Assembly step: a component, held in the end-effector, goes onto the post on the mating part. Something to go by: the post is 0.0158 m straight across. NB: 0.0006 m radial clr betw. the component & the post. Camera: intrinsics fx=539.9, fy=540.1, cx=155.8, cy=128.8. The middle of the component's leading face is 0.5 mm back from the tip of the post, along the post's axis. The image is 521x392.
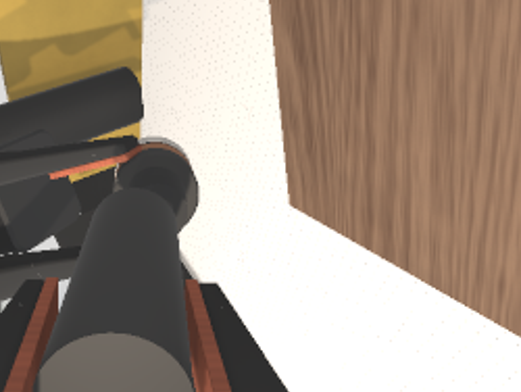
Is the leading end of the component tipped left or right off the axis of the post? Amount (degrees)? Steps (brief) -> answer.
Leading end at [134, 229]
50 mm back along its center line: [117, 369]
If it were straight, that would be at [130, 359]
The difference has a component of 13.0 px left
At about 7.89 px/mm, that's 13.0 / 7.89 = 1.6 mm
Its rear end leans asin(1.6 / 50) = 2° that way, so its leading end points right
=> Right, 2°
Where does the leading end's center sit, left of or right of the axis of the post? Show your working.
Leading end at [134, 229], post at [159, 227]
Gap along the axis ≈ 0.5 mm
Pushed straight on, it lands at [134, 228]
Its miss has a component of 25.3 px left
Scale that way ≈ 4.56 px/mm
Offset = 25.3 / 4.56 = 5.5 mm
=> Left
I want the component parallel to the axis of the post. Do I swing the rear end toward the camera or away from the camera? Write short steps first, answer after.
If it were straight, the component would be seen about 19° from end-on
It's seen about 21° from end-on
Its rear end leans 21 - 19 = 2° away from the camera, so its leading end points toward the camera
=> Toward
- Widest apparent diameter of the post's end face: 22 px
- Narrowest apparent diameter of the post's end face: 21 px
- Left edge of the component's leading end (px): [91, 230]
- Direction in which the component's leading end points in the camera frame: [0.00, -0.17, 0.98]
